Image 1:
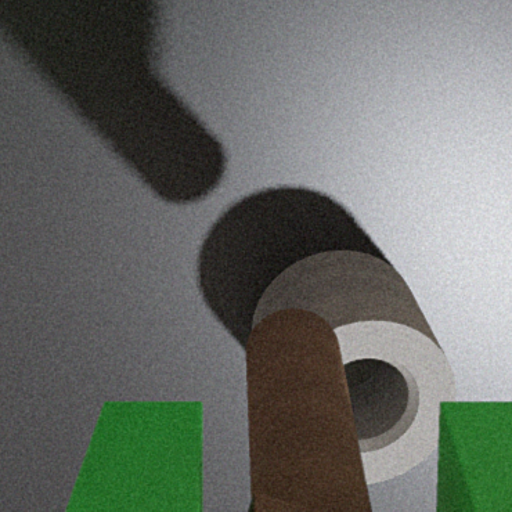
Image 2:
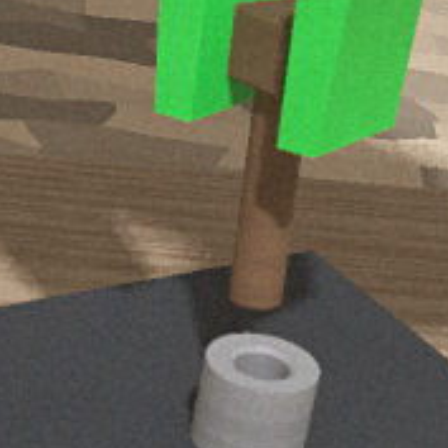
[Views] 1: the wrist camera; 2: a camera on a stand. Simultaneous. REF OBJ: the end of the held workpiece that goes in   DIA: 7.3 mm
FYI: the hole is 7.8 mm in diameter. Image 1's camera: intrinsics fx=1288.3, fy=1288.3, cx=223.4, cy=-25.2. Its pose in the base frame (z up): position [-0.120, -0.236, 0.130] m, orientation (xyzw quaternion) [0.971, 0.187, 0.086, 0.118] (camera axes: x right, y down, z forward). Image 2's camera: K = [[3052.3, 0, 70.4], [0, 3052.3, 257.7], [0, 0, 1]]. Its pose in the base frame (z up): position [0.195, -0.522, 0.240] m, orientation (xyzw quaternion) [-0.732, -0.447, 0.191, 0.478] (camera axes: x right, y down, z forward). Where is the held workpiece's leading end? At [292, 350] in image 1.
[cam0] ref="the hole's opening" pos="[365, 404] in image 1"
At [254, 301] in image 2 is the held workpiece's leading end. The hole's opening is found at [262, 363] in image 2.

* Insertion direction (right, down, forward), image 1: [-0.12, -0.26, 0.96]
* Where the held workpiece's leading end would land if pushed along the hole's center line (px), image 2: [250, 323]
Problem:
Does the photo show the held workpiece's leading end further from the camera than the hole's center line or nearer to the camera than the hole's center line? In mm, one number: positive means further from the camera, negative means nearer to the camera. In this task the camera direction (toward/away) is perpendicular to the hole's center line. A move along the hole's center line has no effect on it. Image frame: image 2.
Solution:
10.0
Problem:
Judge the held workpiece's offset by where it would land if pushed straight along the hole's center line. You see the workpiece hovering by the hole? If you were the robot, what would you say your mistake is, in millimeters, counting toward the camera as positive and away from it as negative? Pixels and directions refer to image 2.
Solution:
-10.0 mm
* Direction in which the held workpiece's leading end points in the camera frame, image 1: [0.00, -0.17, 0.99]
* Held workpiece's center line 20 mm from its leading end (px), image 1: [309, 494]
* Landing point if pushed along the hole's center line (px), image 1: [284, 326]
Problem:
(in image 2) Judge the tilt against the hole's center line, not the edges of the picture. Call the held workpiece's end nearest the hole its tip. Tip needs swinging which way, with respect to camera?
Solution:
Away from the camera.
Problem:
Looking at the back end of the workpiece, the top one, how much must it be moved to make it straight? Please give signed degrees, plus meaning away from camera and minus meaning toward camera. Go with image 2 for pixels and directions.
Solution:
-8°
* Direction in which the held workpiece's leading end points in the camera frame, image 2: [-0.10, 0.94, 0.33]
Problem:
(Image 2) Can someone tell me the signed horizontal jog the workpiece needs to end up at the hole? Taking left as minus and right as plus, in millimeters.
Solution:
+2.7 mm
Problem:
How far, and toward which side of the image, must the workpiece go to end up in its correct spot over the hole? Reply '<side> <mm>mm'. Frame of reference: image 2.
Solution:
right 2.7mm
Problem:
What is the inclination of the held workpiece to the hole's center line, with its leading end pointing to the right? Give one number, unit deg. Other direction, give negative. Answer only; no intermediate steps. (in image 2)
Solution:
4
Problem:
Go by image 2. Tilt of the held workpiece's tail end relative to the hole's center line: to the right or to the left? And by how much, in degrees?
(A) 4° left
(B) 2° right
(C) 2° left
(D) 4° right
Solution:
A
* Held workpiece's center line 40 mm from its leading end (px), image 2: [291, 20]
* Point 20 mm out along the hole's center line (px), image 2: [289, 232]
